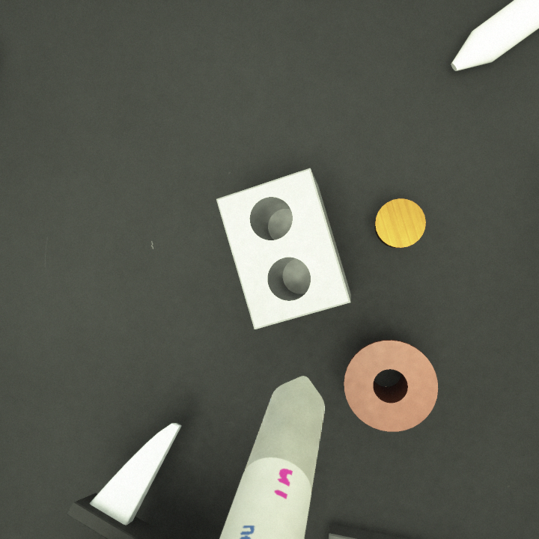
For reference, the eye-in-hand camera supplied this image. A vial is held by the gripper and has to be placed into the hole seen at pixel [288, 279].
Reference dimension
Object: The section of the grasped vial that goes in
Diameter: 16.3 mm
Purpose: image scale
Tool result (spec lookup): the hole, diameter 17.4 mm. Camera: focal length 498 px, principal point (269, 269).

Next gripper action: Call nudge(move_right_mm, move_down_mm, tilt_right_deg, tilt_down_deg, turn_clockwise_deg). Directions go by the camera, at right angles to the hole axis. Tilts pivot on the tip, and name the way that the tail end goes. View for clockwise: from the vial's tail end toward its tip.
nudge(-9.5, -31.8, 2, -16, 0)
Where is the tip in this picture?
(303, 381)
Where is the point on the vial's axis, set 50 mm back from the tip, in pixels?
(275, 491)
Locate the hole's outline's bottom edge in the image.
(288, 300)
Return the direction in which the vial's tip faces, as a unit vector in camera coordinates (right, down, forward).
[0.19, -0.29, 0.94]
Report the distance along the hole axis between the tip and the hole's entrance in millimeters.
Unclear from nearly end-on: roughly 22 to 43 mm. A side view would help.
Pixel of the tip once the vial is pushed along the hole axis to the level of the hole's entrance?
(312, 359)
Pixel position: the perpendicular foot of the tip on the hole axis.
(274, 282)
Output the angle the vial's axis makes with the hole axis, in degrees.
16°
